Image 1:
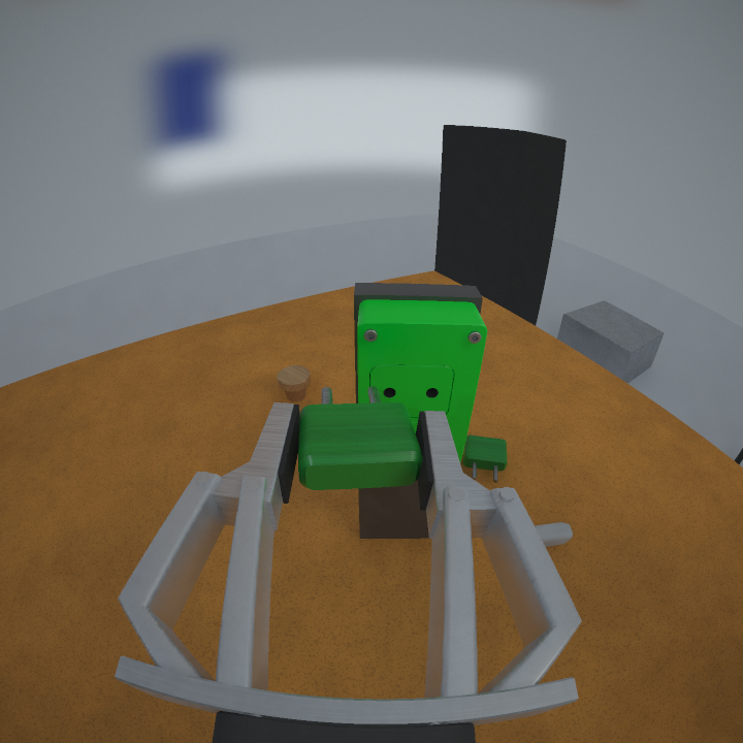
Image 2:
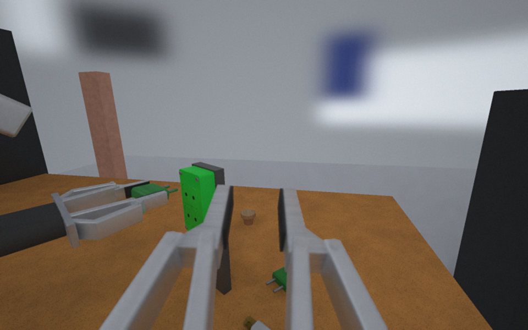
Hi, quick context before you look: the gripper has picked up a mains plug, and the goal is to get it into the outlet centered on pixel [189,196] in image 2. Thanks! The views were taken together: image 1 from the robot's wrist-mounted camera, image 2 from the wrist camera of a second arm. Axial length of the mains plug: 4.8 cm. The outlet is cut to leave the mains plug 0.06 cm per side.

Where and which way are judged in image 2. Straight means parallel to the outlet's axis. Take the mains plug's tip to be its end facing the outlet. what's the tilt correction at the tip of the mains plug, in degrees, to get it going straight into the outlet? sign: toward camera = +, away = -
+8°

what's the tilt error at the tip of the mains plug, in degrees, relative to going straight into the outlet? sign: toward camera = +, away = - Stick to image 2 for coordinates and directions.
-8°

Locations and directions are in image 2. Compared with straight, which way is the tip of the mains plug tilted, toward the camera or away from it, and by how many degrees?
Away from the camera, 8°

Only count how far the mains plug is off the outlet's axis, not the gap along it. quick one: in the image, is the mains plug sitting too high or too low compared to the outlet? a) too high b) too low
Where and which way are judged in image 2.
a

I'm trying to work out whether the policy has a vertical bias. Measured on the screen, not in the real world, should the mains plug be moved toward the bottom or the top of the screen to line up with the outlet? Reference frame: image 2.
Bottom

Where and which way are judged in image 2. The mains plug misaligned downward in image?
No

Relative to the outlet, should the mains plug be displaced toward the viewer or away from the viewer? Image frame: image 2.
Toward the viewer

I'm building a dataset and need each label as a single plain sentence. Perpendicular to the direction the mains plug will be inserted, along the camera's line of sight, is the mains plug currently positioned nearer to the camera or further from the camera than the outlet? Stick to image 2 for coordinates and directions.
It is positioned further from the camera.

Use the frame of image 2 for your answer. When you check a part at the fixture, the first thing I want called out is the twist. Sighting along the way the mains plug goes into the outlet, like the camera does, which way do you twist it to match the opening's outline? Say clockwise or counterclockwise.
counterclockwise

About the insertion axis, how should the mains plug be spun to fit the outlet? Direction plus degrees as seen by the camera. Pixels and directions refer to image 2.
CCW 3°

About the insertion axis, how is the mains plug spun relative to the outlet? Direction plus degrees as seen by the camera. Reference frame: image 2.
CW 3°
